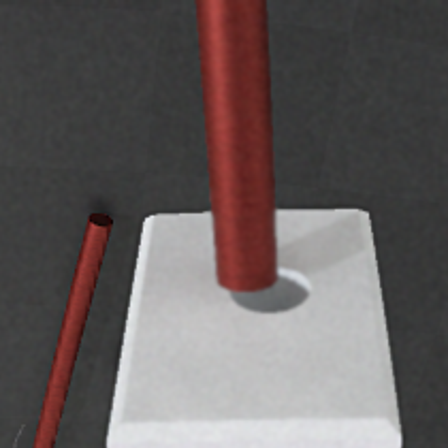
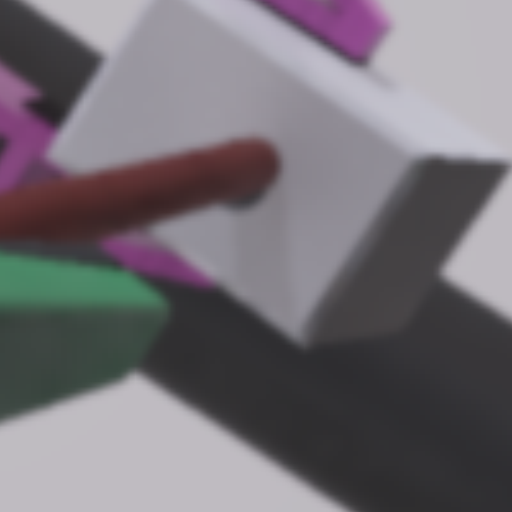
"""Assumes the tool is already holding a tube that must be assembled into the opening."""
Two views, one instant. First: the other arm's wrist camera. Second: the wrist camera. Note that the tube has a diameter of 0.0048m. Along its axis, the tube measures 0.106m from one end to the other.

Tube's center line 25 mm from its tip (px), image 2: (184, 183)

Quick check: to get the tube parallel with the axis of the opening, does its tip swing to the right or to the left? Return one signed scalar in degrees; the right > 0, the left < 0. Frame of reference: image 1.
0

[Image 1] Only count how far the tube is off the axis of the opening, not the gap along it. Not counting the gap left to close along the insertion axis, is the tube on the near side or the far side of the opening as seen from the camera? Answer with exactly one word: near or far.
far

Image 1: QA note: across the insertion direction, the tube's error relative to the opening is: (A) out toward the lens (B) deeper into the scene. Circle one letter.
B
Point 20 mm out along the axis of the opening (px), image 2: (153, 171)
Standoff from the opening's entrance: 0.5 mm
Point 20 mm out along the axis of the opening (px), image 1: (258, 51)
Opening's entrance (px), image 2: (235, 175)

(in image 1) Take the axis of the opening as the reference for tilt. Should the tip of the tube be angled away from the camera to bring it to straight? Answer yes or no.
yes

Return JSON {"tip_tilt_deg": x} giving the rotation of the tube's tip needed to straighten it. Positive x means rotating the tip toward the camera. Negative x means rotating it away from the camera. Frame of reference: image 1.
{"tip_tilt_deg": -8}
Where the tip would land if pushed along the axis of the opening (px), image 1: (247, 283)
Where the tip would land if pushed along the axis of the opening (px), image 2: (255, 164)
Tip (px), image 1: (247, 278)

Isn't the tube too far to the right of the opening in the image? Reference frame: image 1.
No

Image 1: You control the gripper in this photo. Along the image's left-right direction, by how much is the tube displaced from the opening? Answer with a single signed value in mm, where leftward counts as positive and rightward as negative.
+1.7 mm
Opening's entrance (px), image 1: (269, 289)
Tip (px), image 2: (253, 164)

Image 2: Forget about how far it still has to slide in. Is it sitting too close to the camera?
Yes
